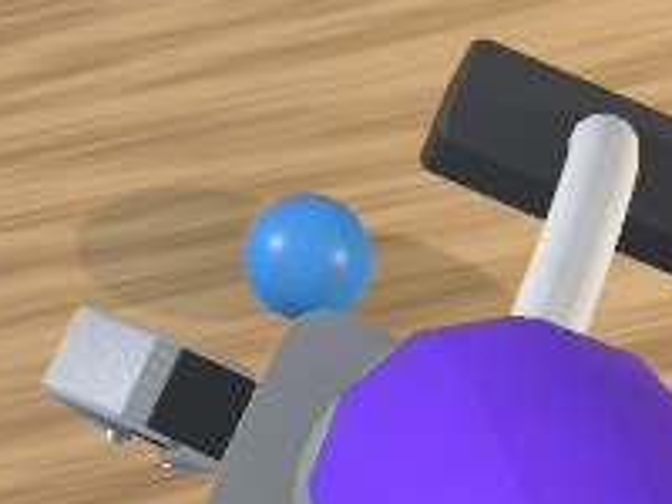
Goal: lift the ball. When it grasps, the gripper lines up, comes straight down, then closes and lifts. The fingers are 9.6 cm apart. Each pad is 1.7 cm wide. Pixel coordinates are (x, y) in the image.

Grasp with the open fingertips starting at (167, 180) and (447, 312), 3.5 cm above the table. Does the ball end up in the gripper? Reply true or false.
false
